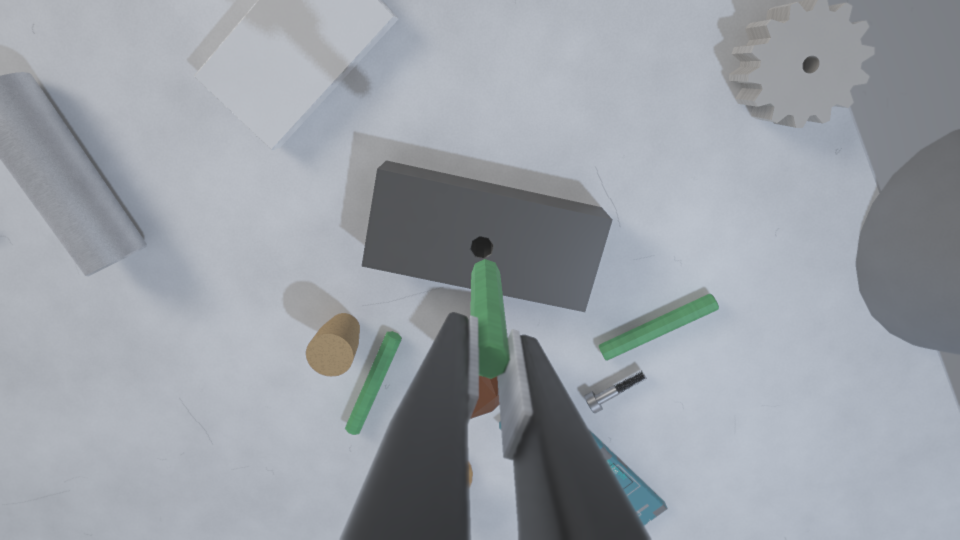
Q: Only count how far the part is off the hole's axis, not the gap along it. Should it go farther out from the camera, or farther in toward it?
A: Farther out from the camera, 14 mm.
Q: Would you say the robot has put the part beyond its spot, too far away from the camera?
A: No
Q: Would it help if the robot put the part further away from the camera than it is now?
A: Yes
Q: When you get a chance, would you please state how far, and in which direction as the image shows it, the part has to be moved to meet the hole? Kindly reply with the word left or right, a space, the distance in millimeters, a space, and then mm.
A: left 1 mm
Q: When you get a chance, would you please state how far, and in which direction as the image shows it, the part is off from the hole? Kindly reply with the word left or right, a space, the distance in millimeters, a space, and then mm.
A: right 1 mm
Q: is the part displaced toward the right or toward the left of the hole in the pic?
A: toward the right
